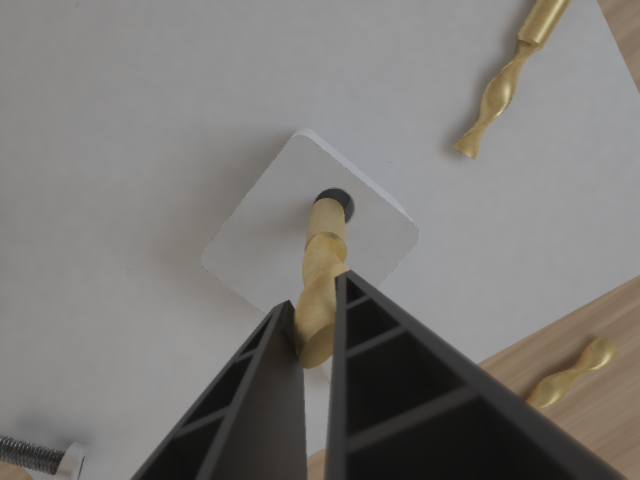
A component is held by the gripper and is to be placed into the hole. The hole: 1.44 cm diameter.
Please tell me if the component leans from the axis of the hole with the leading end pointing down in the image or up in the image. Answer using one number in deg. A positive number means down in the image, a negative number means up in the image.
-3.7
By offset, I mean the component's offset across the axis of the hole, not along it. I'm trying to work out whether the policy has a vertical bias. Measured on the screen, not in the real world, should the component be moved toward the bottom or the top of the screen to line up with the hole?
Top
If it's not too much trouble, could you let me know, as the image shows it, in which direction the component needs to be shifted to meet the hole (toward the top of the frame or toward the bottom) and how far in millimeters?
Toward the top of the frame, 1.6 mm
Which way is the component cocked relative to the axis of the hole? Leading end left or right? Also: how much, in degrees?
Right, 1.4°
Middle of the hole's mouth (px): (333, 208)
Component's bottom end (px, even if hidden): (327, 213)
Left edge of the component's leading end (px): (313, 213)
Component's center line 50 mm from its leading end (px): (325, 264)
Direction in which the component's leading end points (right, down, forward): [0.02, -0.32, 0.95]
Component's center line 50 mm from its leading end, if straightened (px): (329, 253)
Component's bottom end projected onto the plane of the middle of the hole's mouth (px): (327, 212)
